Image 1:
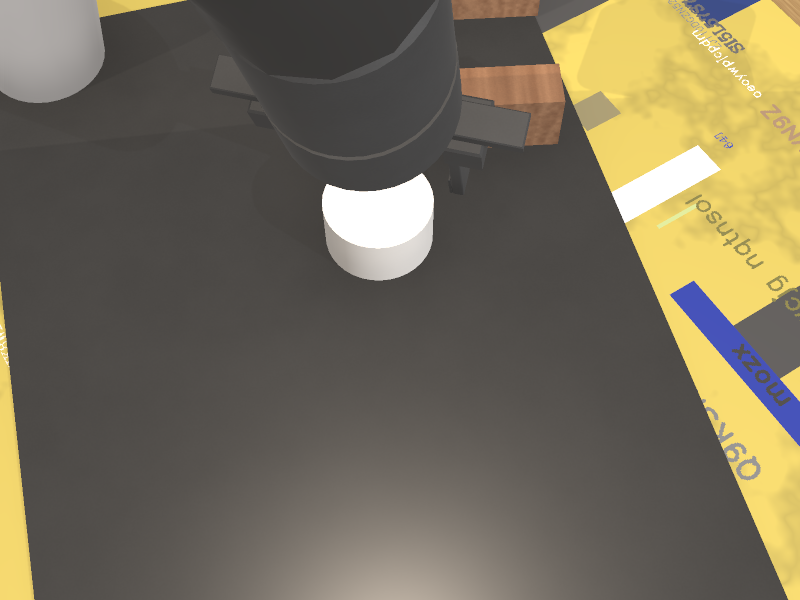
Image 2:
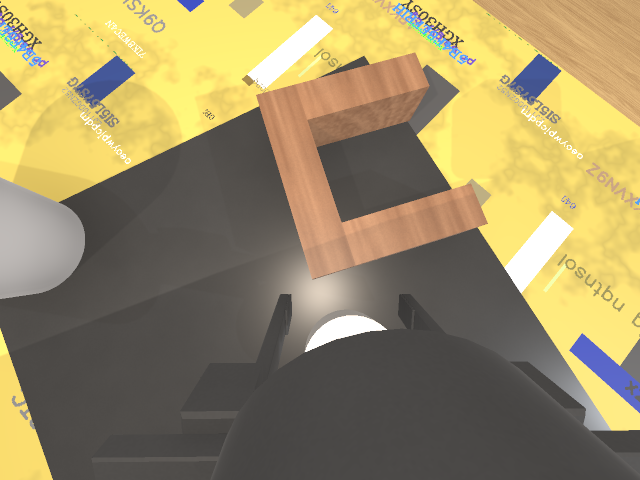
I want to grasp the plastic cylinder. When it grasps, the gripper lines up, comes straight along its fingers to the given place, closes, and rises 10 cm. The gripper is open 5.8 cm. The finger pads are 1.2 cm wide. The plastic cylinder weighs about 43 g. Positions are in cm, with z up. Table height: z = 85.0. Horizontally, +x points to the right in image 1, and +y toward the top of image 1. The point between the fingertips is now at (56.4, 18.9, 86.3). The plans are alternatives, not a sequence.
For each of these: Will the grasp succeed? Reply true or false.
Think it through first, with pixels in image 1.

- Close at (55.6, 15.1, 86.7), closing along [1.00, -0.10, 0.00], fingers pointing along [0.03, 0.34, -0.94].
Open fingertips: (304, 228) and (437, 238)
Their height above the table: 1.7 cm
Way in: clear.
The fingers overlap it by 1.2 cm from their tips.
Width at the pads: 4.6 cm
Once gripped, the pads press on it about 15° from head-on.
Weight: about 43 g
Center of mass: (378, 218)
The pads can hold that.
Answer: true

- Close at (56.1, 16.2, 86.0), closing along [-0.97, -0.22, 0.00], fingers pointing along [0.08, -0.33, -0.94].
Open fingertips: (319, 233) and (446, 208)
Their height above the table: 1.0 cm
Way in: clear.
The fingers overlap it by 2.0 cm from their tips.
Width at the pads: 4.7 cm
Once gripped, the pads press on it head-on.
Weight: about 43 g
Center of mass: (378, 218)
The pads can hold that.
Answer: true

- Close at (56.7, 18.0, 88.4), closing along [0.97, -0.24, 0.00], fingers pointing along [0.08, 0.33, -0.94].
Open fingertips: (333, 142) and (463, 167)
Their height above the table: 3.4 cm
Way in: clear.
Between the pads: nothing. They close 0.6 cm short of it.
Answer: false

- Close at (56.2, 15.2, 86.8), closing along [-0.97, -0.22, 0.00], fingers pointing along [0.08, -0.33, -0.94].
Open fingertips: (318, 243) and (449, 217)
Their height above the table: 1.8 cm
Way in: clear.
The fingers overlap it by 1.1 cm from their tips.
Width at the pads: 4.7 cm
Once gripped, the pads press on it about 5° from head-on.
Weight: about 43 g
Center of mass: (378, 218)
The pads can hold that.
Answer: true
